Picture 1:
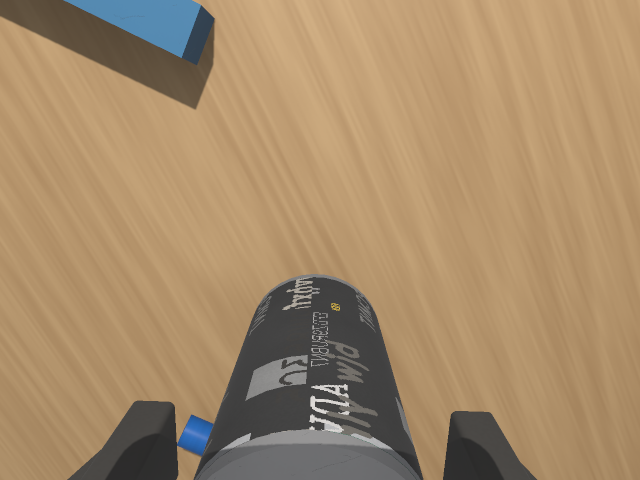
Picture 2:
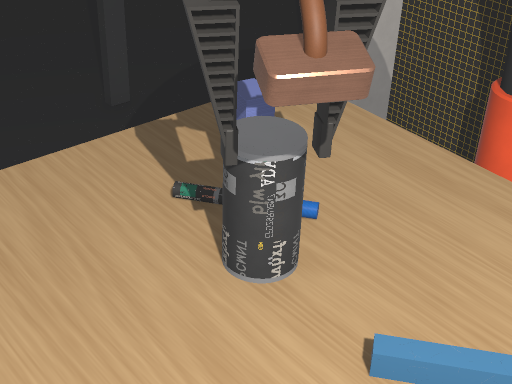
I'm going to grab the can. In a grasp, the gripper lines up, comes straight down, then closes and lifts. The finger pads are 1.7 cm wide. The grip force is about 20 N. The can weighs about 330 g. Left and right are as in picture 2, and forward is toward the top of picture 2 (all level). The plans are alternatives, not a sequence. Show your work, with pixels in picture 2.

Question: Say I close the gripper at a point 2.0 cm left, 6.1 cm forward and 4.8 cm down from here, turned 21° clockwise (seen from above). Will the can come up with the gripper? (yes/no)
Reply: Open fingertips: (212, 164) and (283, 171)
Their height above the table: 7.5 cm
Way in: a finger hits the can at (287, 127).
Answer: no

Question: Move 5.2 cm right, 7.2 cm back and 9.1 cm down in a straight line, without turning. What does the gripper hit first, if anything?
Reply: Path of the gripper's tip: (275, 155) to (343, 314)
Height above the table: 12.3 cm to 3.2 cm
Nothing is in the way.
Answer: Nothing
